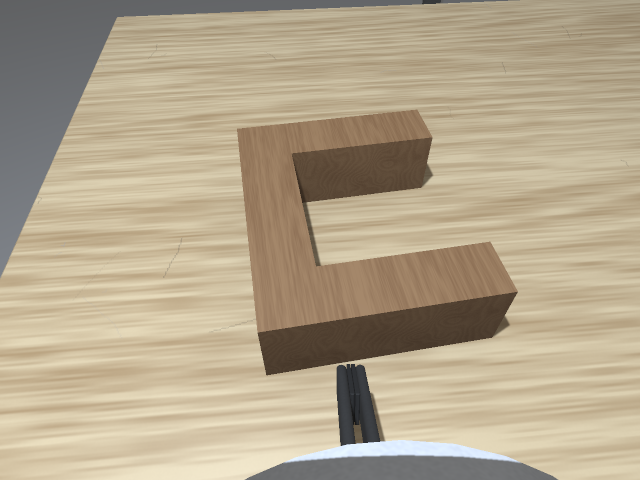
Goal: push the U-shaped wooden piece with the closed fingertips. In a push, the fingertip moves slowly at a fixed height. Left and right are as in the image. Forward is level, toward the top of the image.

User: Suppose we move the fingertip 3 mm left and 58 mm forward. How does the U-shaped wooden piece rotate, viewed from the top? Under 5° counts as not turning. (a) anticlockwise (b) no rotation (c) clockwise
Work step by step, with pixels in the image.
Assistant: The push goes from (350, 377) to (337, 244).
In the image, it goes mostly up.
The center of mass is at (332, 226). Projected to the push's height, it's at (333, 208).
The push's line passes through the center of mass.
Pushing up, through the center of mass, slides it with almost no turn.
Answer: b

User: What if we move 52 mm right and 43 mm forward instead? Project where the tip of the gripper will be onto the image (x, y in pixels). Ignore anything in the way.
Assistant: (478, 273)

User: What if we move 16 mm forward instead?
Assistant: (348, 334)

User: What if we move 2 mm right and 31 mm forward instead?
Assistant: (350, 300)
